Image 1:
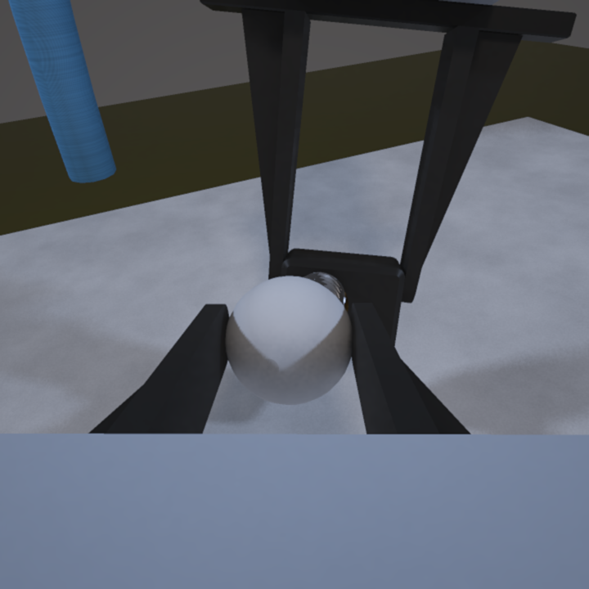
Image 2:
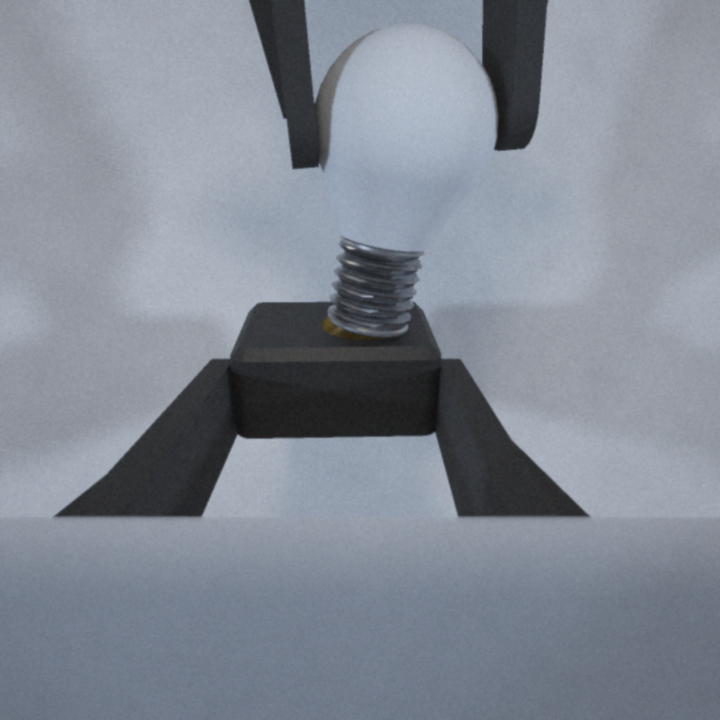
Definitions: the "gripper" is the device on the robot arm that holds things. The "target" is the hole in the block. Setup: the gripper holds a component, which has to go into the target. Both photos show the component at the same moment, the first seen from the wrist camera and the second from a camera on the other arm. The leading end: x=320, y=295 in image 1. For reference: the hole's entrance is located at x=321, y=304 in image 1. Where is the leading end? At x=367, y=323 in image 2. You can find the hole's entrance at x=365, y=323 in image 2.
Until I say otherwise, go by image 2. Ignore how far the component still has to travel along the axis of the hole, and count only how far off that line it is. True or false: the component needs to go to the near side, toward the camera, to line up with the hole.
False

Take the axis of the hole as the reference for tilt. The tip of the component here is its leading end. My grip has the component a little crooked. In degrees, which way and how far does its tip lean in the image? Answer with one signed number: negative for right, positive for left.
10°
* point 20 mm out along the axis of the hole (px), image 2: x=365, y=227
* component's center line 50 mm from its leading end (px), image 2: x=419, y=47
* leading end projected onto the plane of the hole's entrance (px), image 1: x=321, y=294
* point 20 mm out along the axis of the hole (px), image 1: x=317, y=326

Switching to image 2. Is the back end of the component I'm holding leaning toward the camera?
No.

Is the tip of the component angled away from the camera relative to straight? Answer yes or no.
no
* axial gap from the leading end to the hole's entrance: 1.5 mm
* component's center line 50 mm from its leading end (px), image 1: x=273, y=362
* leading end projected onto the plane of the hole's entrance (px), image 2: x=367, y=330
